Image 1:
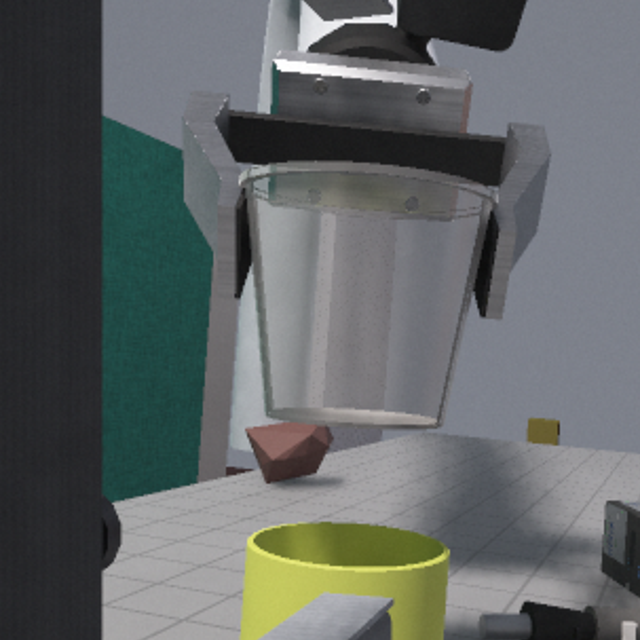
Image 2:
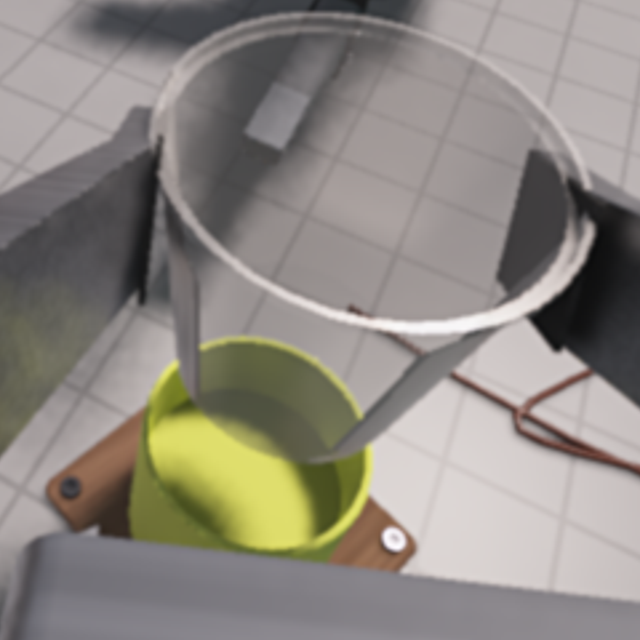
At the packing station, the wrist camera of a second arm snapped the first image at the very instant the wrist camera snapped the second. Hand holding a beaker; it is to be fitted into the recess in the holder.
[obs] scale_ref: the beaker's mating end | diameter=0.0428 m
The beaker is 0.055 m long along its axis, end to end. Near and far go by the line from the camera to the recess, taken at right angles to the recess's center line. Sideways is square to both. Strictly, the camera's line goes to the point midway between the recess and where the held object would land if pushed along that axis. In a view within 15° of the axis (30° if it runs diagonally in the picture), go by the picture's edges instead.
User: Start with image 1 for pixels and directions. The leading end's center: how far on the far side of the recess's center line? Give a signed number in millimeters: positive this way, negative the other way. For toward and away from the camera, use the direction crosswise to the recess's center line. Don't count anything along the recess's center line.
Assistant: -2

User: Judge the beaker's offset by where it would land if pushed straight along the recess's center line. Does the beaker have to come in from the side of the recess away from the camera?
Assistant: No

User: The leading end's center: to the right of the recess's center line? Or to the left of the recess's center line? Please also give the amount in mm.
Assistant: Left, 1 mm

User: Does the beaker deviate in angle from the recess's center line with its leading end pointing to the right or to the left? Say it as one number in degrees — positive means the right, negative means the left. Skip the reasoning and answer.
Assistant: 0.3

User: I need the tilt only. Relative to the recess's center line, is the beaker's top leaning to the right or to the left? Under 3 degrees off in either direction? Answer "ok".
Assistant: ok
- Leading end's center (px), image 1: [355, 419]
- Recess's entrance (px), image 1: [349, 542]
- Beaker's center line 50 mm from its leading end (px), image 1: [368, 211]
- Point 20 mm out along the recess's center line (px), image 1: [355, 460]
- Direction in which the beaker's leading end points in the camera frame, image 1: [-0.07, 1.00, 0.01]
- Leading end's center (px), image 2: [289, 352]
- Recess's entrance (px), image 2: [257, 435]
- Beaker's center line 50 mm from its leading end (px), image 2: [358, 169]
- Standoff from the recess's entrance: 30 mm
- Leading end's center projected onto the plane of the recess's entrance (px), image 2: [261, 427]
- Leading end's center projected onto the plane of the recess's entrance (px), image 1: [346, 544]

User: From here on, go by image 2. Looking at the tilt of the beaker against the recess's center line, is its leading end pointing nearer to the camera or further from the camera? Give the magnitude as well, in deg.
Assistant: Nearer, 0.2 degrees
